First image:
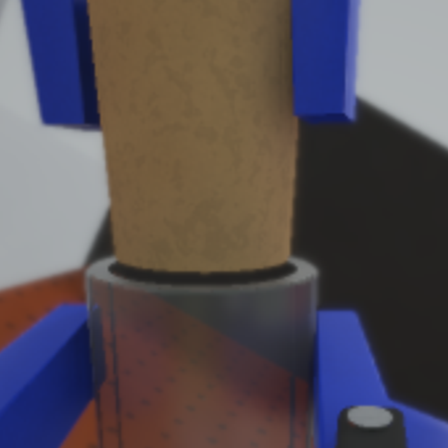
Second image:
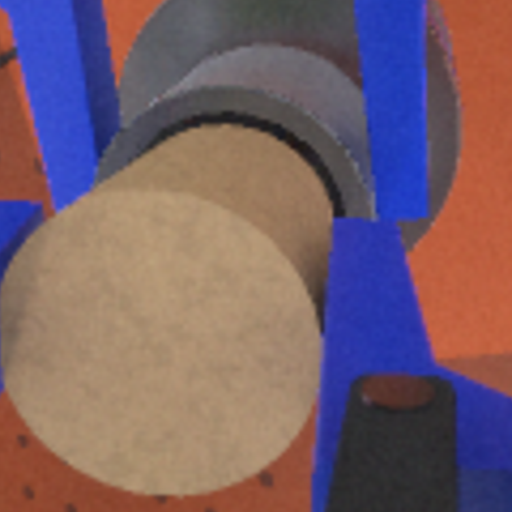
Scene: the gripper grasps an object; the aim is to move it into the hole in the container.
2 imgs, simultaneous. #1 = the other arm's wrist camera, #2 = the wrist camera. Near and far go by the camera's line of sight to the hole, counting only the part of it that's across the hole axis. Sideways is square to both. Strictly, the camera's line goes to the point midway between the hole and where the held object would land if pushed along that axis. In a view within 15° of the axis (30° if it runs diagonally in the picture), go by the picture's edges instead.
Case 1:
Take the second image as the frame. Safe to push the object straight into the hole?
Yes. It's lined up and straight, so guide it straight in.

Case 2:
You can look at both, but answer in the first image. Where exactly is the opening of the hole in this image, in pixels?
(204, 266)

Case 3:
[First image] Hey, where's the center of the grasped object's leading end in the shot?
(203, 255)

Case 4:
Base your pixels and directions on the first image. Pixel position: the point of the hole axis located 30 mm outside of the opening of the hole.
(200, 52)

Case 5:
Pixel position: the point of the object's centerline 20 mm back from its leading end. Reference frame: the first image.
(201, 116)

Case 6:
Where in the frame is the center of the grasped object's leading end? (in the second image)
(227, 231)

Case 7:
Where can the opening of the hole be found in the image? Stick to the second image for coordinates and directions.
(229, 228)

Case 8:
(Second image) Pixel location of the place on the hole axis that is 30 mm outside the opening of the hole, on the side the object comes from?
(173, 321)

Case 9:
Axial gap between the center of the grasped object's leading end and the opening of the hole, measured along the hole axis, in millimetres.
1.6 mm

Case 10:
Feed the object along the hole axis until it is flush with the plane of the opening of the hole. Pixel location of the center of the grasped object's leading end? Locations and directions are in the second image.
(229, 227)

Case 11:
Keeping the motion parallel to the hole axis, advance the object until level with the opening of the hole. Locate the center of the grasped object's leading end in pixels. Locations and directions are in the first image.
(204, 266)

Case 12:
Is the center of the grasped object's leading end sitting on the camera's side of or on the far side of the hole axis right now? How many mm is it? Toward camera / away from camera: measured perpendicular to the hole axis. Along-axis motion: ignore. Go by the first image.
0.1 mm to the camera's side
